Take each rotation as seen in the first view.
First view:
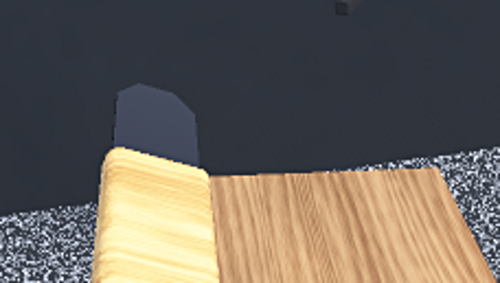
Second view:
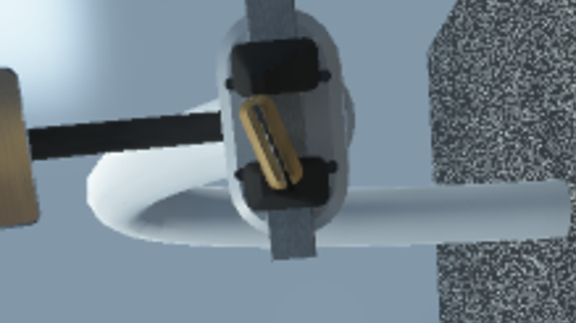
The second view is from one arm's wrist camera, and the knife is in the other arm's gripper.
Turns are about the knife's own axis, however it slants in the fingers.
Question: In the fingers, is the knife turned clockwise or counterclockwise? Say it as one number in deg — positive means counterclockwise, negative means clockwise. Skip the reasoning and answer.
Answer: -18
